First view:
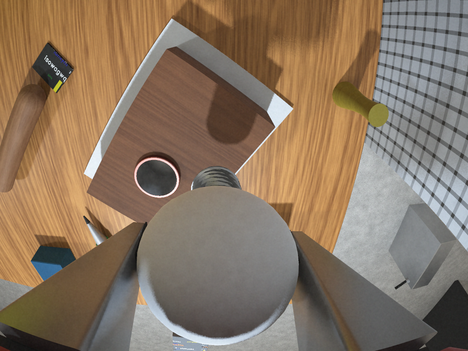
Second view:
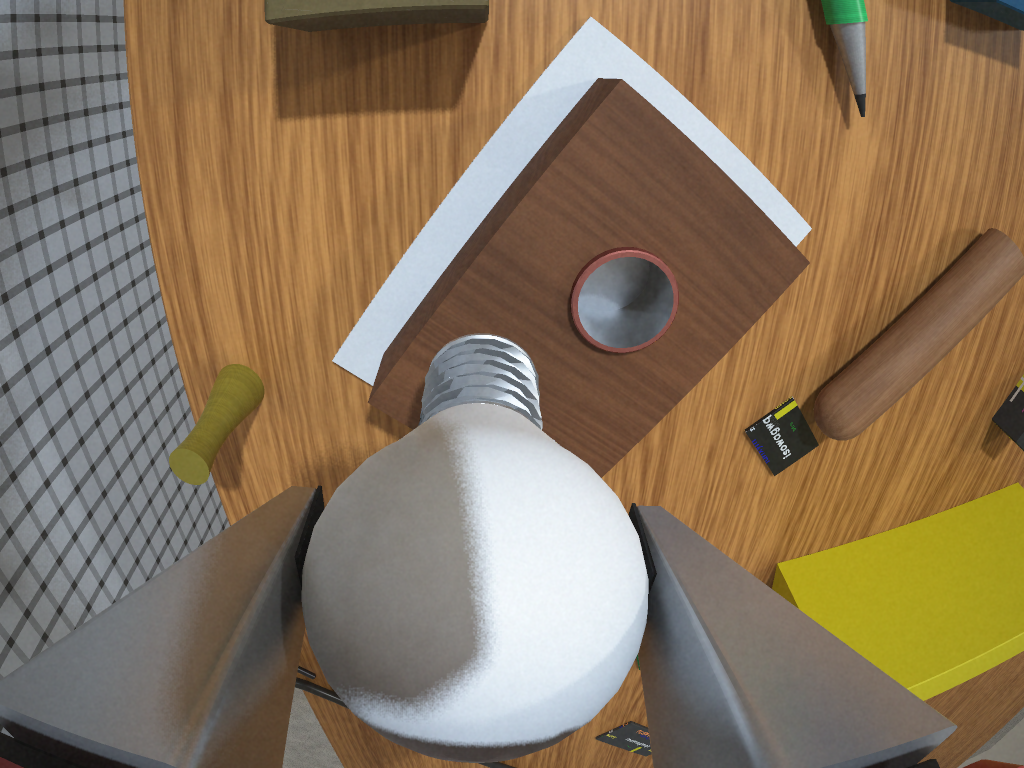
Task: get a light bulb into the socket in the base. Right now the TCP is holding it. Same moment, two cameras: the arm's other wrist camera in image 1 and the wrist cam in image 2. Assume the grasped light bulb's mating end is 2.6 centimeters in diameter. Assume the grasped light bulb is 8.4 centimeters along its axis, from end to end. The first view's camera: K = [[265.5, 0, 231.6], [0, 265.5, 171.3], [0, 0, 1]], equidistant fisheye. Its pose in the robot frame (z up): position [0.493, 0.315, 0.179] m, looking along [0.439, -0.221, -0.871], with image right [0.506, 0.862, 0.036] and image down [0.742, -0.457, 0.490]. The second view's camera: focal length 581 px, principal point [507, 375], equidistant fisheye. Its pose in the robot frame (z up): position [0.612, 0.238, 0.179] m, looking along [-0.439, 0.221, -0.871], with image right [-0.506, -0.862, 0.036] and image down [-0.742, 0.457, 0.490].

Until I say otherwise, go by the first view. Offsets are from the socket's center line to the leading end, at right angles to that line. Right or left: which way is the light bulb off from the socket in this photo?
It's off to the right.

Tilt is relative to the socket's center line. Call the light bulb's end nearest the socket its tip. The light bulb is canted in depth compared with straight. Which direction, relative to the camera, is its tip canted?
Away from the camera

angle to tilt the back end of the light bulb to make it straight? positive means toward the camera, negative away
-6°

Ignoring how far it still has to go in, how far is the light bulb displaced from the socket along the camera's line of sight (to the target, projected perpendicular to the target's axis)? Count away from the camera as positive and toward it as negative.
-18.7 mm

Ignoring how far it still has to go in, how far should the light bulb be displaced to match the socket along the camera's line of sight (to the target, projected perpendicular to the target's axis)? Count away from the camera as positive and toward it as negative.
+18.7 mm
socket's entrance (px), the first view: [156, 178]
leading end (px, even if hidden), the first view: [216, 187]
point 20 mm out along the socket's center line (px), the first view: [149, 196]
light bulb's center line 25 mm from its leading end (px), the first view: [216, 213]
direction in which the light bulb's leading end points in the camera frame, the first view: [-0.06, -0.40, 0.92]
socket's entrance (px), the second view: [626, 303]
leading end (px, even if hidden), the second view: [482, 378]
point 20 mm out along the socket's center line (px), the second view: [644, 336]
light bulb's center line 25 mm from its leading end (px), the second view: [479, 452]
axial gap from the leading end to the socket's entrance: 24.3 mm
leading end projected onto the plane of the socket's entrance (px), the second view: [482, 333]
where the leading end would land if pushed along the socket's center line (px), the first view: [216, 165]

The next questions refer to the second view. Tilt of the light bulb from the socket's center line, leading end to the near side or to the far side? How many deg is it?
5° to the near side

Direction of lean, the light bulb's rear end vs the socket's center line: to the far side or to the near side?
far side
